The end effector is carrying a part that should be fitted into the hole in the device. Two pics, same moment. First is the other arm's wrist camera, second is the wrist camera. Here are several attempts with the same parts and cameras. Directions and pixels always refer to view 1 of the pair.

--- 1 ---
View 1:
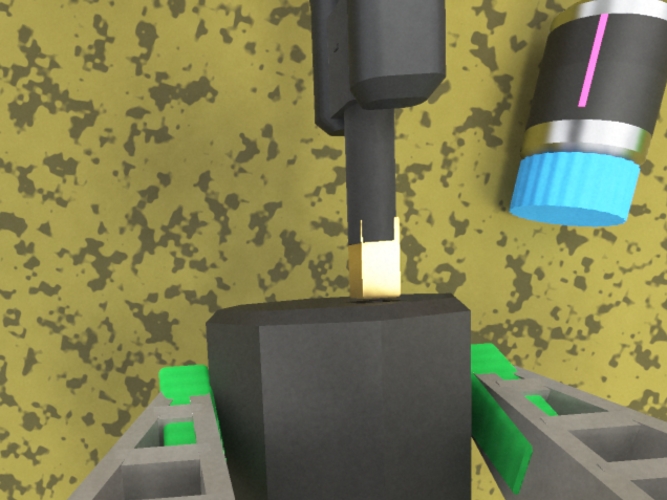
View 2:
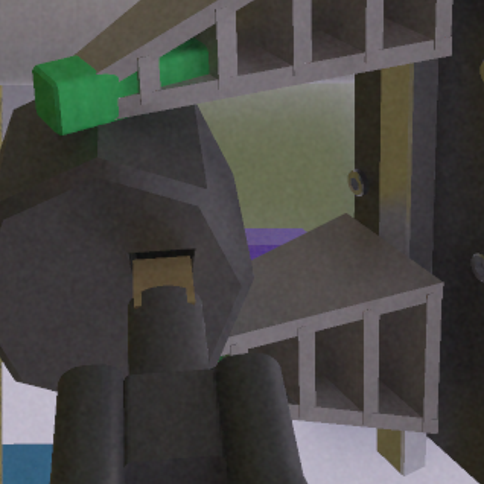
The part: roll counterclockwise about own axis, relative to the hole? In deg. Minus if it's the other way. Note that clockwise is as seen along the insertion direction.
0

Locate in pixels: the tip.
[373, 297]

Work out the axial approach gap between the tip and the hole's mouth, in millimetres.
1 mm

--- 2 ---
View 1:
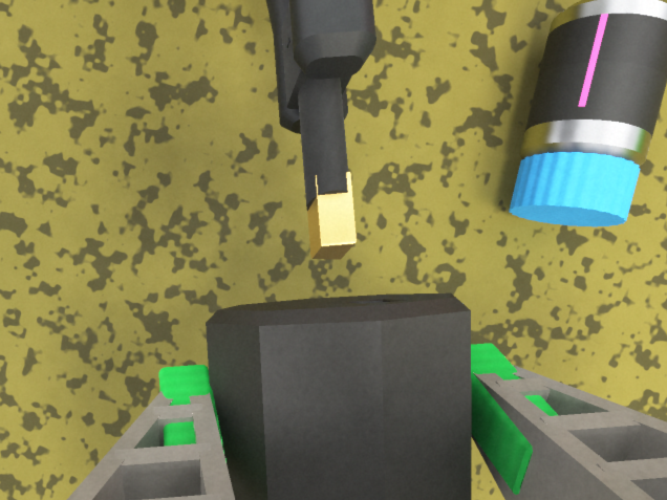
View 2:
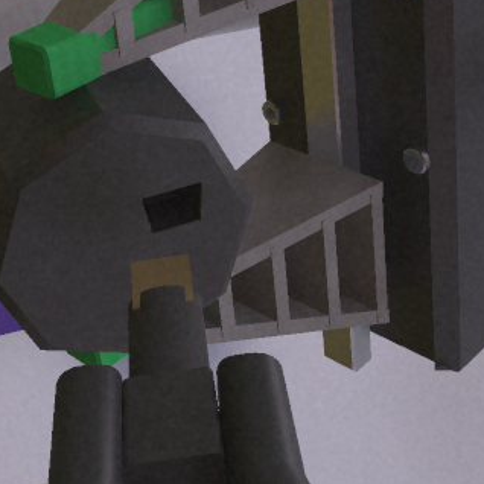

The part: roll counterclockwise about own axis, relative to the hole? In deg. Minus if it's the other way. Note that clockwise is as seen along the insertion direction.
1

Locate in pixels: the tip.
[332, 252]

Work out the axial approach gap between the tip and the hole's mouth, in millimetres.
7 mm

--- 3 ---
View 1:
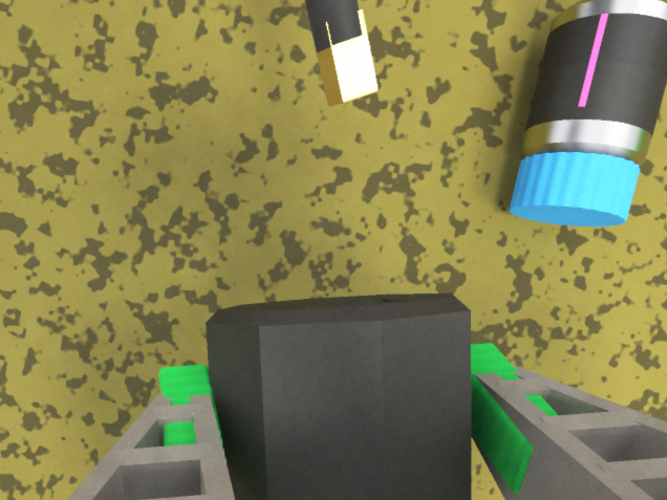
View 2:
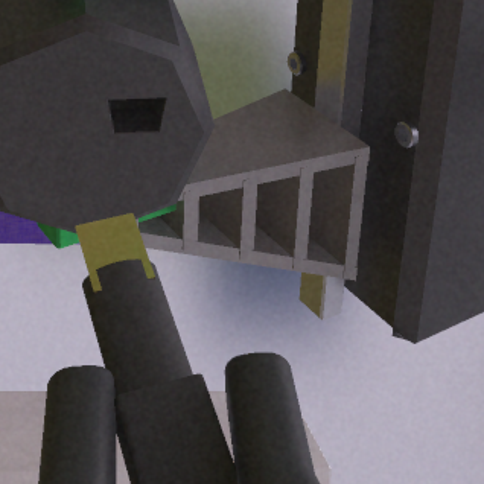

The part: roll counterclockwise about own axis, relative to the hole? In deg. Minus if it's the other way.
4

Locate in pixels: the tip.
[351, 99]

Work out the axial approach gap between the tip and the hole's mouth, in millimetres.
28 mm

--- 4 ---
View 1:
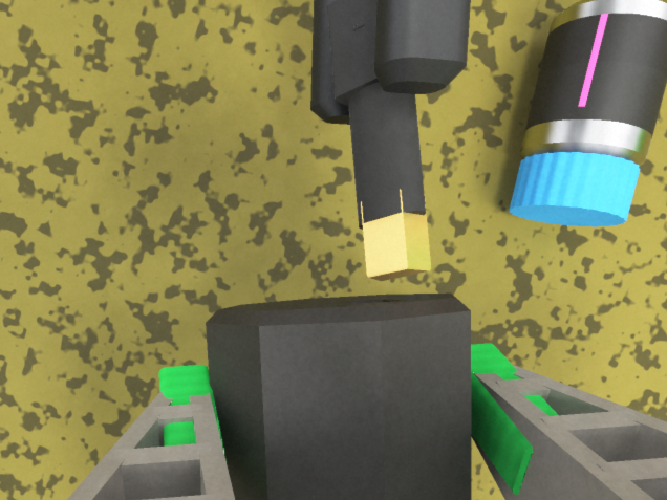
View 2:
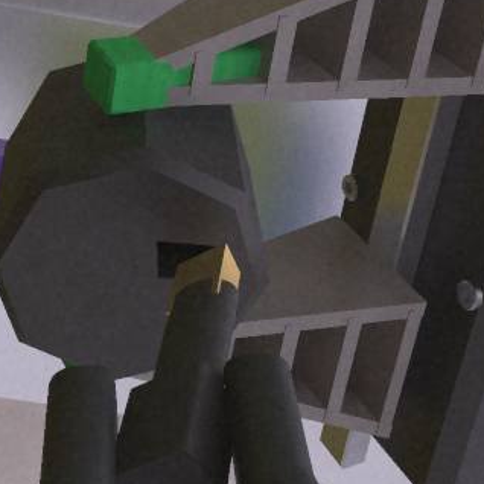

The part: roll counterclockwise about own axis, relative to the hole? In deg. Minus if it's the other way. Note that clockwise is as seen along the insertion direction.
41

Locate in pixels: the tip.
[396, 274]

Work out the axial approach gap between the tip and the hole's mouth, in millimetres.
3 mm
